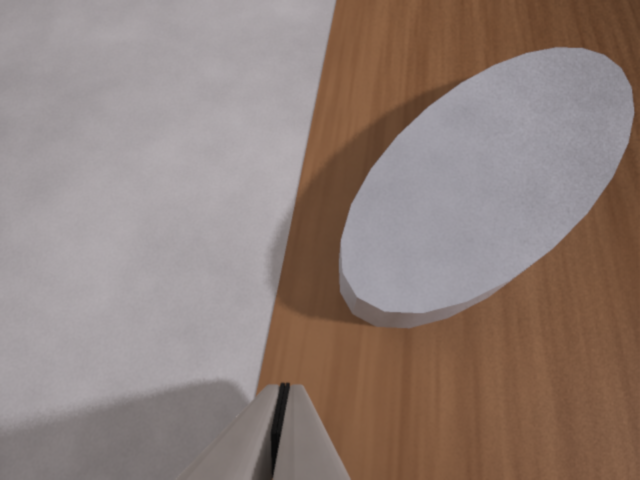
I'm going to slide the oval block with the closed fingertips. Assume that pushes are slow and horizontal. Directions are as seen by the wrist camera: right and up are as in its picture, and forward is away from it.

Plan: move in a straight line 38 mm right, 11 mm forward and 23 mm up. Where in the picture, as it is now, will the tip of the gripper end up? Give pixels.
[421, 306]

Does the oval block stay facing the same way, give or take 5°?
Yes
